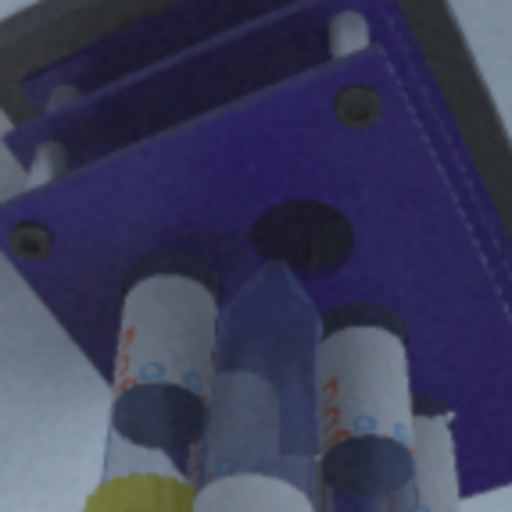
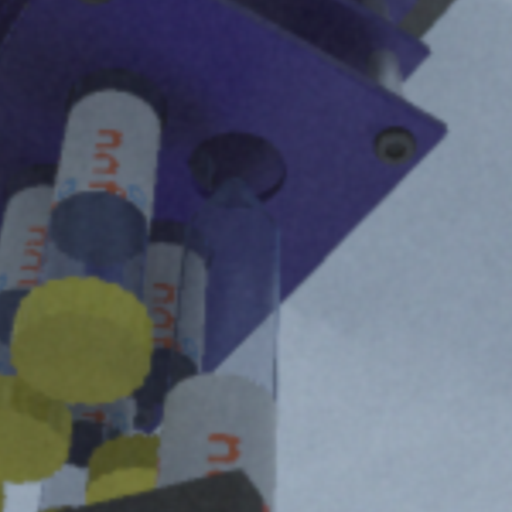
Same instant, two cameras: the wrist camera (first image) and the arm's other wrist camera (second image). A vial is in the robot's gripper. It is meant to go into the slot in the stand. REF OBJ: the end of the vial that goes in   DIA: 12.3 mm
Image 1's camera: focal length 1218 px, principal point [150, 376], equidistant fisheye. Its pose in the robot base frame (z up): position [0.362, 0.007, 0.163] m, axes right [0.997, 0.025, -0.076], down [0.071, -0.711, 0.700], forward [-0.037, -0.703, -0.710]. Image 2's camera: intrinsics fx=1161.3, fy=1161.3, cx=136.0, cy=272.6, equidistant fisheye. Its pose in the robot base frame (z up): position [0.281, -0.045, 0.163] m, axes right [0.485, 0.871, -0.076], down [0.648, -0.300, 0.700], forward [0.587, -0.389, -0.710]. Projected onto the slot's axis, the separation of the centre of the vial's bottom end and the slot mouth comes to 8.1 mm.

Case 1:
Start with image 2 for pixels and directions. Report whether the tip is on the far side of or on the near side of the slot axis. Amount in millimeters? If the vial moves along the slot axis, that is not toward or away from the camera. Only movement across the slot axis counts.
4.0 mm to the near side
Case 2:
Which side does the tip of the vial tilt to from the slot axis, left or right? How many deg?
1 degree right
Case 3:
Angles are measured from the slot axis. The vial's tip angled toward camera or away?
away
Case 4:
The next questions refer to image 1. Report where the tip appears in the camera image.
[275, 268]
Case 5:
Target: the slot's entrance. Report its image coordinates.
[301, 241]
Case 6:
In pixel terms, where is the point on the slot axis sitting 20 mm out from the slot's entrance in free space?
[304, 343]
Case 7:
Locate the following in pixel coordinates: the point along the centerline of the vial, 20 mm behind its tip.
[265, 377]
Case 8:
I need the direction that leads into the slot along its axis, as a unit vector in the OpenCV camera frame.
[0.08, -0.70, 0.71]
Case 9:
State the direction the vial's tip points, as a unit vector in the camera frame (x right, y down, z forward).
[0.13, -0.69, 0.71]
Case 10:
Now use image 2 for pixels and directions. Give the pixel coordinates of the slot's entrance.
[236, 171]
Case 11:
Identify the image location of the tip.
[235, 186]
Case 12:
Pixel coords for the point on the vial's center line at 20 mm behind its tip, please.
[229, 286]
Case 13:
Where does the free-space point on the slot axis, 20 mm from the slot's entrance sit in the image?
[234, 269]
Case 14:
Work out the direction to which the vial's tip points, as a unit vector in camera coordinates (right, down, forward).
[0.10, -0.66, 0.74]
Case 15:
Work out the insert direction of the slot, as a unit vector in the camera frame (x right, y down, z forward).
[0.08, -0.70, 0.71]
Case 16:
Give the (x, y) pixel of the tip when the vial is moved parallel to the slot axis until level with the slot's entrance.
[236, 149]
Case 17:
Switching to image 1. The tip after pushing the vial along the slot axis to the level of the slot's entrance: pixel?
[275, 230]
